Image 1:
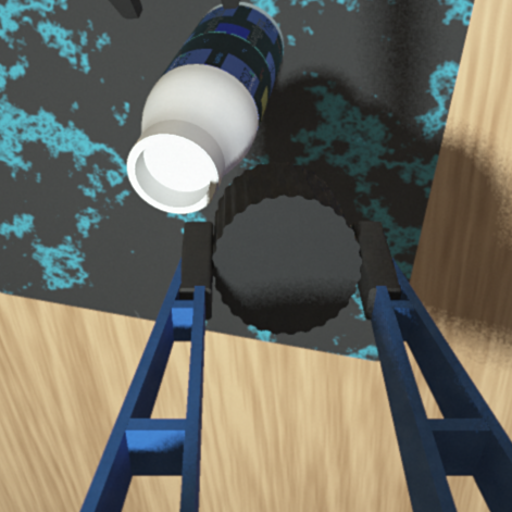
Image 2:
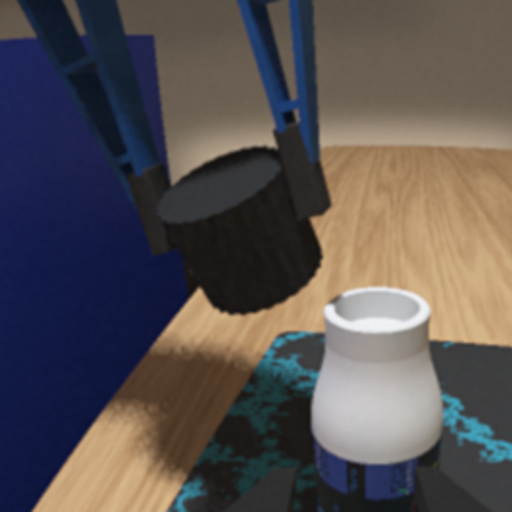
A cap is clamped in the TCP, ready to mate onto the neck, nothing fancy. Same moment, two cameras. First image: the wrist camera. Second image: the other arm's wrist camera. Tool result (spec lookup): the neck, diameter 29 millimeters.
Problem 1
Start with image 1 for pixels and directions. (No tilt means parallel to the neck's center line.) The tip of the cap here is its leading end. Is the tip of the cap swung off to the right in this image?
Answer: No.

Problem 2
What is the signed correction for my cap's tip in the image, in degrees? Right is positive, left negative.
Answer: 6°

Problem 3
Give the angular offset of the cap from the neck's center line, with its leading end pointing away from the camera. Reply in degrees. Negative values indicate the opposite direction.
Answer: 21
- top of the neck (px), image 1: (171, 176)
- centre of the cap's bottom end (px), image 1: (277, 221)
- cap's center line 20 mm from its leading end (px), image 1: (282, 248)
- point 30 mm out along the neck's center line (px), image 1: (139, 239)
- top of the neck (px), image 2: (377, 306)
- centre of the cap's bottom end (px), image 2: (263, 271)
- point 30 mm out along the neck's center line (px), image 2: (375, 199)
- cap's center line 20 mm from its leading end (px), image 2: (236, 217)
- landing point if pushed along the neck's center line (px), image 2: (266, 293)
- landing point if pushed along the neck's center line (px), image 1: (280, 207)
